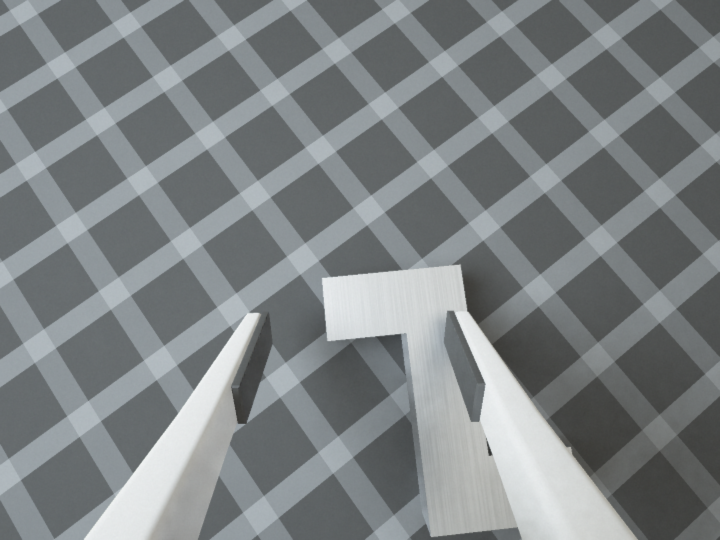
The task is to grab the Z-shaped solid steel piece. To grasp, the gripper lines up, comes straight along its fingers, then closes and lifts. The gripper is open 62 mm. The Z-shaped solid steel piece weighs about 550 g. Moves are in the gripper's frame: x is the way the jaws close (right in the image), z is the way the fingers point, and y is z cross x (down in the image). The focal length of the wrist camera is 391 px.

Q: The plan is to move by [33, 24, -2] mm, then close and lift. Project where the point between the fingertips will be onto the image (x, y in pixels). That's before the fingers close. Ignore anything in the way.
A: [445, 382]

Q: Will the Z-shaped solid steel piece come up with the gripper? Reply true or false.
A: true
